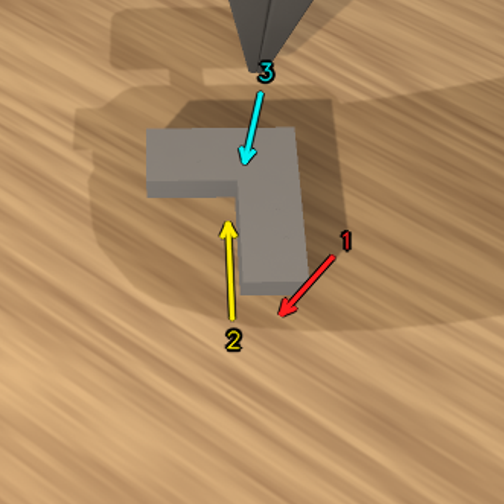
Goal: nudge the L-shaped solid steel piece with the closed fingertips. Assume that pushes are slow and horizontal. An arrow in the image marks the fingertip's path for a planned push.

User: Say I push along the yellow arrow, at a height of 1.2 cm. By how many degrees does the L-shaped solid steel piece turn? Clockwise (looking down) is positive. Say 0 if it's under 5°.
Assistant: 0
